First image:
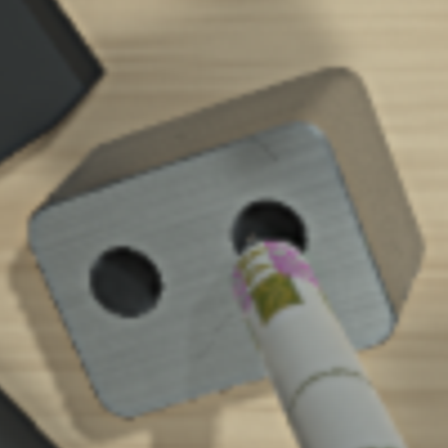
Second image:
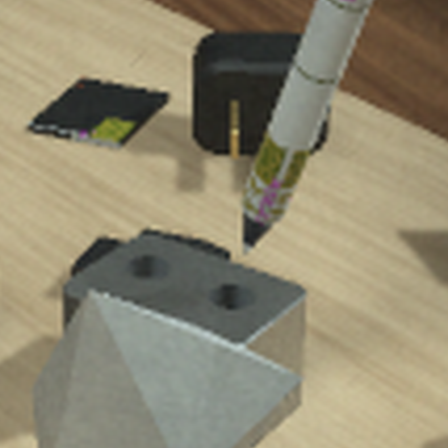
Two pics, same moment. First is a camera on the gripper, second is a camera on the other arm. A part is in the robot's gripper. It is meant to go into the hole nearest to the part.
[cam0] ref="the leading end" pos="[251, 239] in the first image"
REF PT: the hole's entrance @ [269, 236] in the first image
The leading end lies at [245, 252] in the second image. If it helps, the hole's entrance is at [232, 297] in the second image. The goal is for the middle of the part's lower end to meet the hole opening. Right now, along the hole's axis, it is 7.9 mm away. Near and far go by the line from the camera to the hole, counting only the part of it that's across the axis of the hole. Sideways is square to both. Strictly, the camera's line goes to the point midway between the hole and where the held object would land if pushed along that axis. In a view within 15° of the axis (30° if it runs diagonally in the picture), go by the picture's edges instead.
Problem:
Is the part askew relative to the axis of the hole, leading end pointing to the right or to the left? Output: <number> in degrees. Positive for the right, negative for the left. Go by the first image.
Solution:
-19

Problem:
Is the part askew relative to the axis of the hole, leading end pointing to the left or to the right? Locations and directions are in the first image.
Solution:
Left

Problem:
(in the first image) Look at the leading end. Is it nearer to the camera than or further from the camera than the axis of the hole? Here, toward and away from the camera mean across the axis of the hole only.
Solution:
Nearer

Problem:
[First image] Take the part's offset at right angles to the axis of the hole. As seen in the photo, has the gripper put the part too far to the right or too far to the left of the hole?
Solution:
It has put it too far to the left.

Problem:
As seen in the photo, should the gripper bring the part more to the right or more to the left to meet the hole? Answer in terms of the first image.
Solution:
It should bring it more to the right.

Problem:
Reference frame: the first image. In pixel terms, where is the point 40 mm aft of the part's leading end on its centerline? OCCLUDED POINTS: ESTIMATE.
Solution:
[324, 392]

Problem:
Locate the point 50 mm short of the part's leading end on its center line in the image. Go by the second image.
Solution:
[328, 40]

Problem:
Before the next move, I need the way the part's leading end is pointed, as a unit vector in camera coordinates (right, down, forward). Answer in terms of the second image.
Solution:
[-0.24, 0.78, 0.58]

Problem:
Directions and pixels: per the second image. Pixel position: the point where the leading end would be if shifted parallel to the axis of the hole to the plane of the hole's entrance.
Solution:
[243, 292]

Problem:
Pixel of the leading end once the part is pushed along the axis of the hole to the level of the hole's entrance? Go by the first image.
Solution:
[267, 214]
